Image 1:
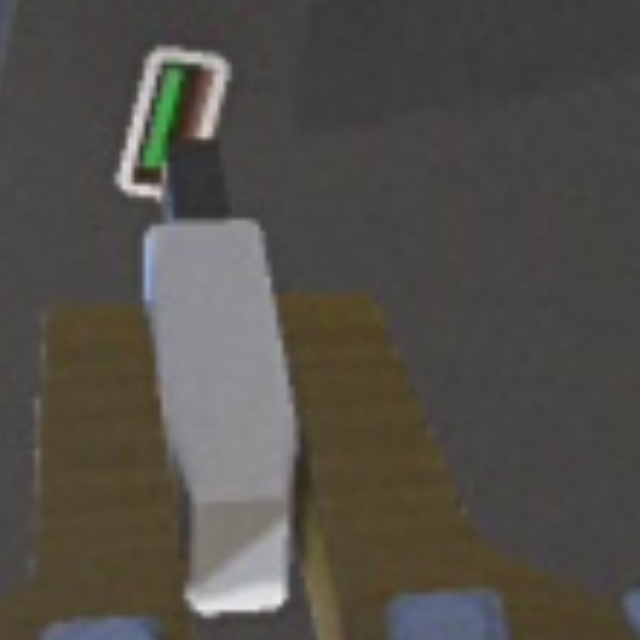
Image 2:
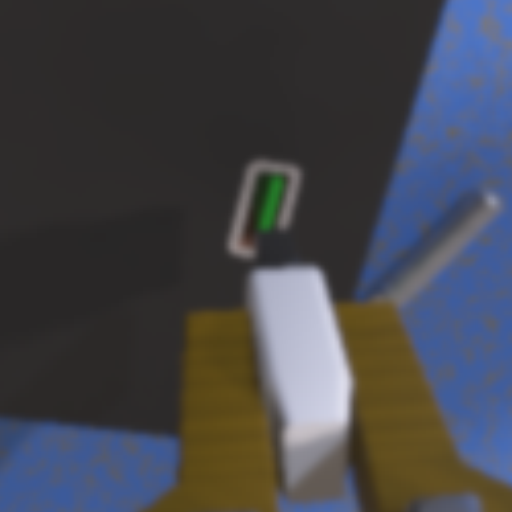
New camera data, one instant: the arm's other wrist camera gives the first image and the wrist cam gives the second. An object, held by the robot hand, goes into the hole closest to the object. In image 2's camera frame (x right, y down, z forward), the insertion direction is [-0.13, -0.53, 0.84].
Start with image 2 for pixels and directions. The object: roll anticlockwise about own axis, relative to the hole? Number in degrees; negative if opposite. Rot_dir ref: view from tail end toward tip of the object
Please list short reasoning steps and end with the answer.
Across its tip, its midline runs from [254, 270] to [290, 268]
Matched to the hole, that would run from [255, 267] to [290, 272]
So it's rolled about 13° anticlockwise
Answer: 13
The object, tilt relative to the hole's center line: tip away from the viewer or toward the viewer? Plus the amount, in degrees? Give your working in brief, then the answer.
If it were straight, the object would be seen about 34° from end-on
It's seen about 30° from end-on
Its tail end leans 34 - 30 = 4° toward the viewer, so its tip points away from the viewer
Answer: Away, 4°
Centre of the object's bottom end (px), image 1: [189, 199]
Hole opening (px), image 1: [172, 125]
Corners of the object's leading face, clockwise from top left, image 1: [160, 138], [217, 136], [216, 258], [161, 261]
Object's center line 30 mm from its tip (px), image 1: [225, 455]
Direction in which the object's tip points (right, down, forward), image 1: [-0.11, -0.58, 0.81]
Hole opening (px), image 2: [264, 211]
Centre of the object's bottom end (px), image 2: [272, 269]
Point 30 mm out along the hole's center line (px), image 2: [287, 344]
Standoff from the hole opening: 13.1 mm
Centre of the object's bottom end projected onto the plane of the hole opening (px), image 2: [263, 215]
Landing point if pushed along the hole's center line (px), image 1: [173, 118]
